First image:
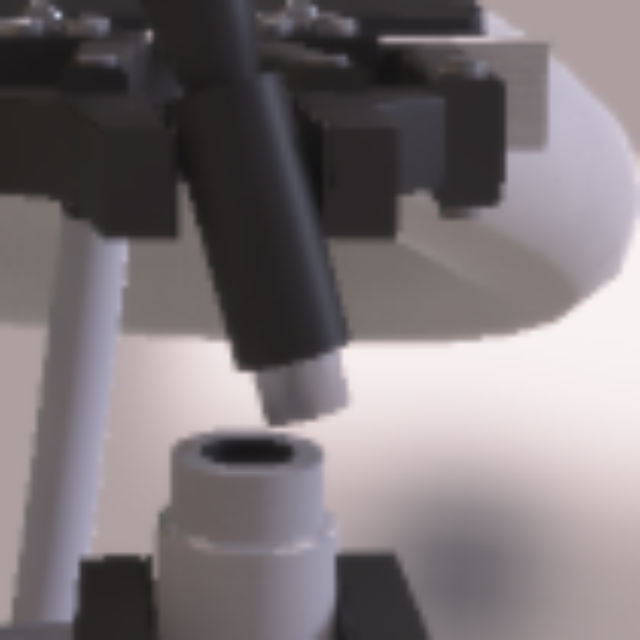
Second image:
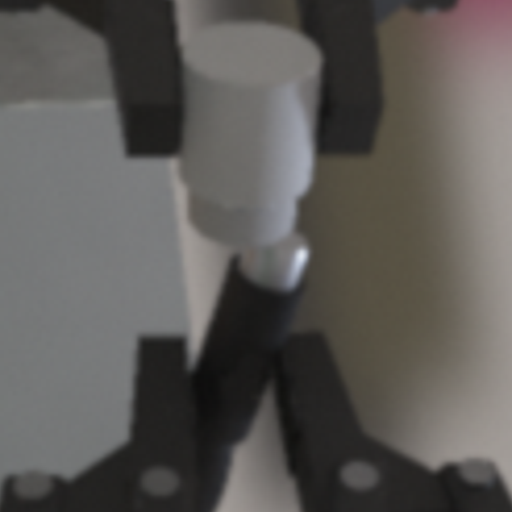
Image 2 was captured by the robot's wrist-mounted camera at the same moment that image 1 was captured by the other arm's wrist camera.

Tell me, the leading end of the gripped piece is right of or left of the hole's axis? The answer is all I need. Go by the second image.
Right

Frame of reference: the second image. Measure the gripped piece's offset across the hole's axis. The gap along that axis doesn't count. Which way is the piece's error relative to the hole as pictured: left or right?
Right

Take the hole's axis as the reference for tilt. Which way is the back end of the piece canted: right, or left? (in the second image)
It's canted left.

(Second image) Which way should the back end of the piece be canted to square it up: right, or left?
It should be canted right.

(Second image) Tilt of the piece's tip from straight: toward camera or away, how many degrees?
Away, 11°

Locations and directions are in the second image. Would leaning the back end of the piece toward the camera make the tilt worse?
Yes

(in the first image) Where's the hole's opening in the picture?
[248, 451]

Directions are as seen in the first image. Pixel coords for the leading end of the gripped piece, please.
[308, 413]

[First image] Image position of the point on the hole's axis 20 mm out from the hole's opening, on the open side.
[252, 236]

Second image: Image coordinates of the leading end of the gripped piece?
[280, 237]

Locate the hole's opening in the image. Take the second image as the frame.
[240, 215]

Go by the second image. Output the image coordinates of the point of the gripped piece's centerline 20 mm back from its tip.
[235, 361]

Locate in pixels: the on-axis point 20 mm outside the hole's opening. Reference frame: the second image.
[231, 333]

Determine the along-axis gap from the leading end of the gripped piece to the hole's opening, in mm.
3.5 mm

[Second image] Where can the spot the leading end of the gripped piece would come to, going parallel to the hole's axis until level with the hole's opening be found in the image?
[282, 215]

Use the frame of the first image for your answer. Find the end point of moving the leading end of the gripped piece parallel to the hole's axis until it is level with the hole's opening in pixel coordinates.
[307, 450]
